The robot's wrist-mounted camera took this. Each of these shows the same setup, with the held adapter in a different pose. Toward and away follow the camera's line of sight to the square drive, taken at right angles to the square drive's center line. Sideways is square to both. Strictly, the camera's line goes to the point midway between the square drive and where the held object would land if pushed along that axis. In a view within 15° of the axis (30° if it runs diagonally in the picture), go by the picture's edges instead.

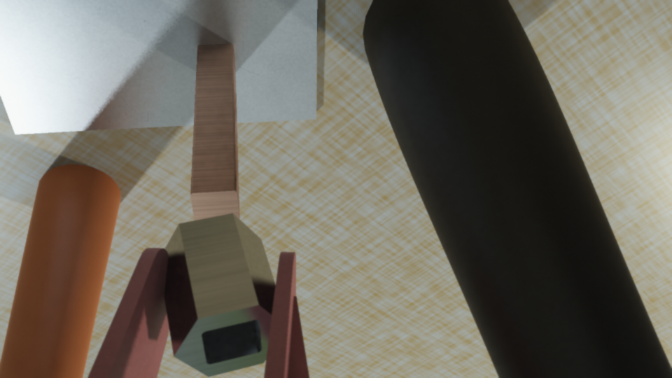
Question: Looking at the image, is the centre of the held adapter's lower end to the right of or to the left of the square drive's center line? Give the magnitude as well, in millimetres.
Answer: left, 0.9 mm
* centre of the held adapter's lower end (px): [210, 248]
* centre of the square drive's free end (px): [215, 208]
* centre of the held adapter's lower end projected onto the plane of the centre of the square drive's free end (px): [211, 204]
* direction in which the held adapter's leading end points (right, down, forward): [-0.30, -0.66, 0.69]

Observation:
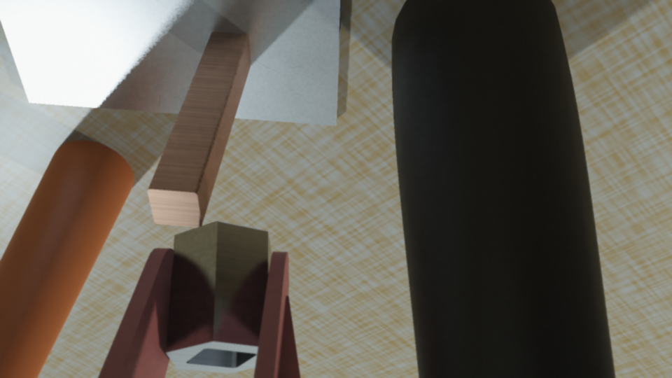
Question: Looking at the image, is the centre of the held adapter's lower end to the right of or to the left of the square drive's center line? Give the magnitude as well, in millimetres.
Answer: right, 11.0 mm
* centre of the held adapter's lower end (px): [224, 243]
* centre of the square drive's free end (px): [175, 208]
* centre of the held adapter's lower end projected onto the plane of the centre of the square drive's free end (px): [227, 232]
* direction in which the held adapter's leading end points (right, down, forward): [-0.05, -0.87, 0.49]

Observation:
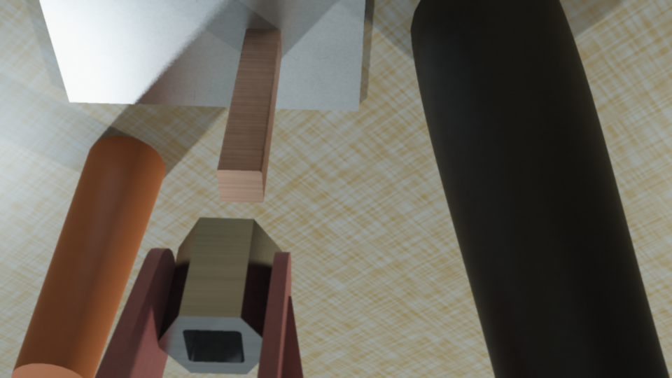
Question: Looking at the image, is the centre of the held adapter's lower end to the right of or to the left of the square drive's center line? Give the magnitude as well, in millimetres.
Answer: 0.0 mm
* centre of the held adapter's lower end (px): [230, 247]
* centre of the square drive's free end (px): [240, 186]
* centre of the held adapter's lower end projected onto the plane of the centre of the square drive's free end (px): [240, 186]
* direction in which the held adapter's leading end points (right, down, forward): [0.01, -0.69, 0.72]

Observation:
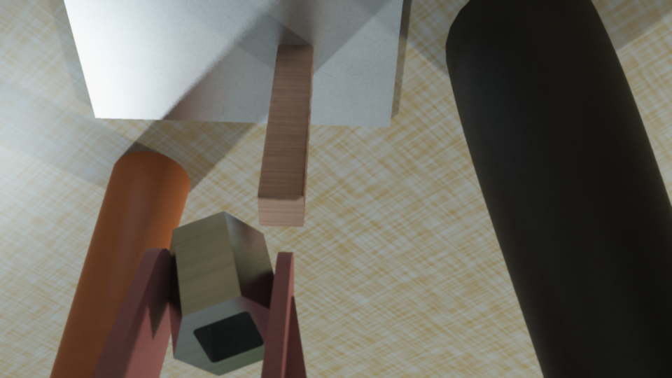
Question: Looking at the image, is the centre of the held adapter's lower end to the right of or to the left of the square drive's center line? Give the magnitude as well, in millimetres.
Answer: left, 12.1 mm
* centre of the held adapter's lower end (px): [214, 250]
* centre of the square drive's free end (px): [281, 211]
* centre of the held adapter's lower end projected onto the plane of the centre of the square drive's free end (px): [222, 208]
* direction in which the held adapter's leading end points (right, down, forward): [-0.25, -0.60, 0.76]

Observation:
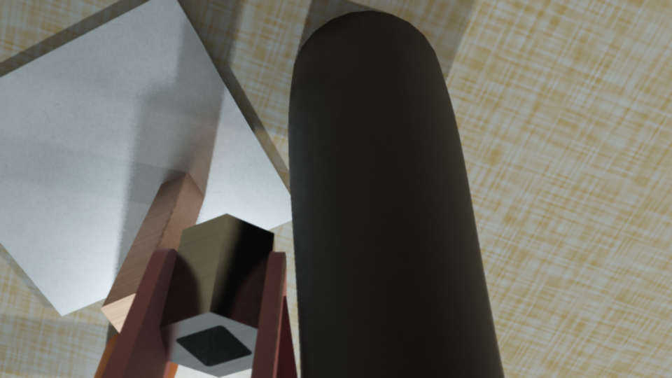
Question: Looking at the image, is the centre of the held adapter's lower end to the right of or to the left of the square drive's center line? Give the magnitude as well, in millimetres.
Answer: right, 14.5 mm
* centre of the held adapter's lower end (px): [230, 247]
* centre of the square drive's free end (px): [131, 316]
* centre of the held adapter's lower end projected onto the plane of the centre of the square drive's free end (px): [232, 239]
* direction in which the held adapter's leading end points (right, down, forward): [0.01, -0.69, 0.72]

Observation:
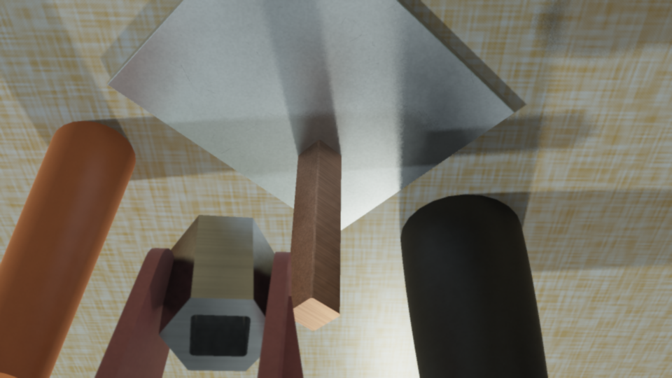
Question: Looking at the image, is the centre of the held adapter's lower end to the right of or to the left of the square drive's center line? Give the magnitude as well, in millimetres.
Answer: left, 20.2 mm
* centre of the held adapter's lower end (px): [223, 250]
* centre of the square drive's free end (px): [312, 314]
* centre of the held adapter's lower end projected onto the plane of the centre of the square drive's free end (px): [228, 224]
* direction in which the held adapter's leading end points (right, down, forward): [-0.10, -0.57, 0.82]

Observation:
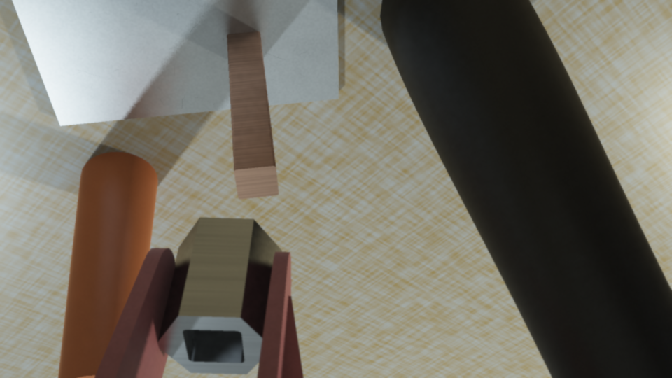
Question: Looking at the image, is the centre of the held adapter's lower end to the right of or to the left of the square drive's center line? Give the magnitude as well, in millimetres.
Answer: left, 6.4 mm
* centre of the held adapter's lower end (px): [230, 247]
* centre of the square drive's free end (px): [256, 182]
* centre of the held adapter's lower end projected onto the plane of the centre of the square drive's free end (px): [226, 162]
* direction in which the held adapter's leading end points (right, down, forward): [0.01, -0.69, 0.72]

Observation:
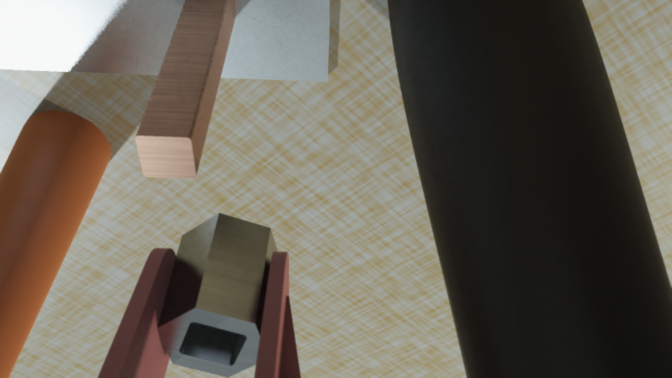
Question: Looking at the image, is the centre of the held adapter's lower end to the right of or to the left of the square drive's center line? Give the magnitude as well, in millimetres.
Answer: right, 15.4 mm
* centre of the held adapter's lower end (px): [233, 248]
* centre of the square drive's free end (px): [166, 157]
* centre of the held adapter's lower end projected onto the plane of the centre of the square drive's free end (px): [233, 246]
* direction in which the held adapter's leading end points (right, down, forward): [0.04, -0.67, 0.74]
